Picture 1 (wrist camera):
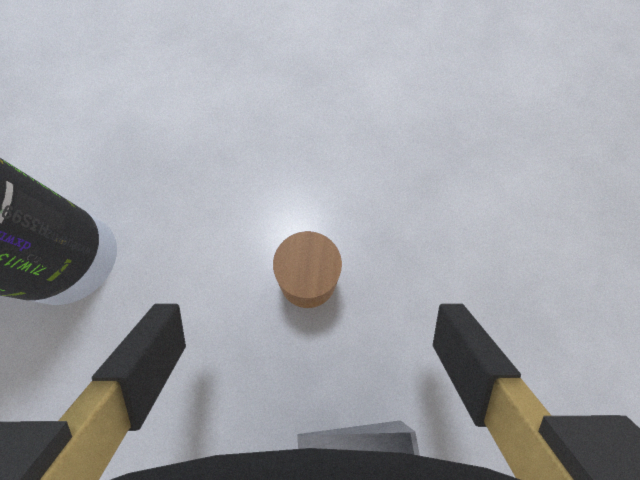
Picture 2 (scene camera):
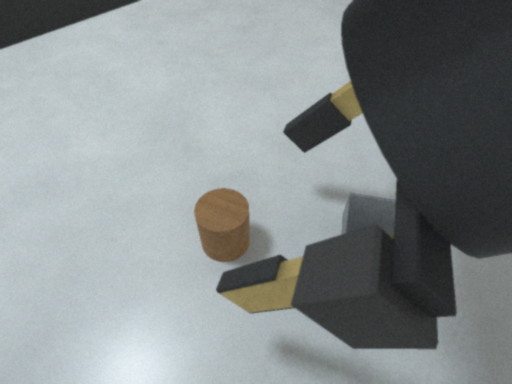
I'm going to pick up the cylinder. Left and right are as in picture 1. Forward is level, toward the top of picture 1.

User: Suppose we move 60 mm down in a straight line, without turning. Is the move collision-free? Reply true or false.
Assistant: false
